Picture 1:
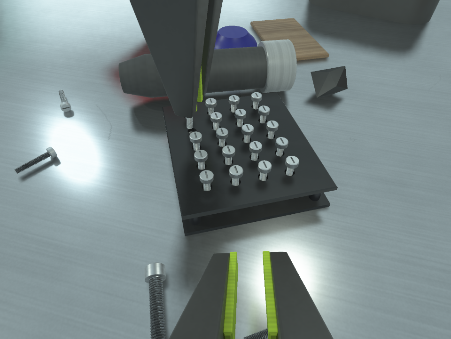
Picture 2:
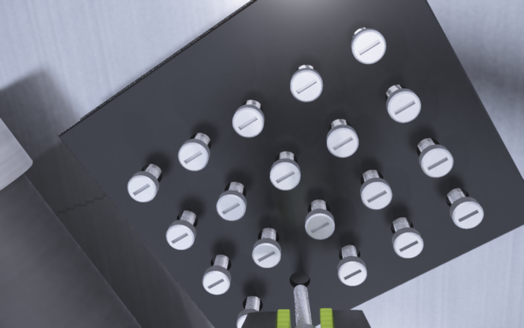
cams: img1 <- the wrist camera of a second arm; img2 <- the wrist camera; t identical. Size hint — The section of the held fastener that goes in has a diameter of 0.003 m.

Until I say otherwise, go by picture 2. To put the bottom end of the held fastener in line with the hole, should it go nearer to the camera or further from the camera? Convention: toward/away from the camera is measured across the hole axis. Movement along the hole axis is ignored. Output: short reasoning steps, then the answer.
Picture 2: tip at (300, 290), hole at (299, 280)
Picture 1: tip at (189, 127), hole at (192, 130)
Let g be the gap along the axis, d the offset away from picture 2's camera, and s the offset to the right in picture 2
s ≈ 0.2 mm
In picture 2 it looks 2.1 mm out along the axis: 0.55 g + 0.83 d = 2.1
In picture 1 it looks -1.0 mm across the axis (right is positive): -0.9 d - 0.43 s = -1.0
Solving: g = 2.3 mm, d = 1.0 mm
Answer: Nearer

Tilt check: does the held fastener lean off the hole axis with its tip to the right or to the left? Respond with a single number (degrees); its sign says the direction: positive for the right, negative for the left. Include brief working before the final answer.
Tip at (300, 290)
10 mm back along its center line: (303, 315)
If it were straight, that would be at (300, 319)
The difference has a component of 2.7 px to the right
At about 5.06 px/mm, that's 2.7 / 5.06 = 0.5 mm
Its tail end leans asin(0.5 / 10) = 3° that way, so its tip points to the left
Answer: -3

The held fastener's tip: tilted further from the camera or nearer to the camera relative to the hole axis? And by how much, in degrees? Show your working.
Tip at (300, 290)
10 mm back along its center line: (303, 315)
If it were straight, that would be at (300, 319)
The difference has a component of 4.0 px nearer to the camera
At about 4.17 px/mm, that's 4.0 / 4.17 = 1.0 mm
Its tail end leans asin(1.0 / 10) = 6° that way, so its tip points further from the camera
Answer: 6° further
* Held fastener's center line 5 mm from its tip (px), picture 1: (189, 119)
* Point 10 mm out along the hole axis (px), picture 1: (190, 114)
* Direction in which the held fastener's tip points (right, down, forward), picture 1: [-0.09, 0.62, 0.78]
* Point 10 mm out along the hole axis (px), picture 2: (299, 308)
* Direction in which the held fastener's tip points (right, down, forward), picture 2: [0.02, -0.28, 0.96]
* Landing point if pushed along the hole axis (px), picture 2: (300, 284)
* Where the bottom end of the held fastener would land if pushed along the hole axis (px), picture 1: (190, 130)
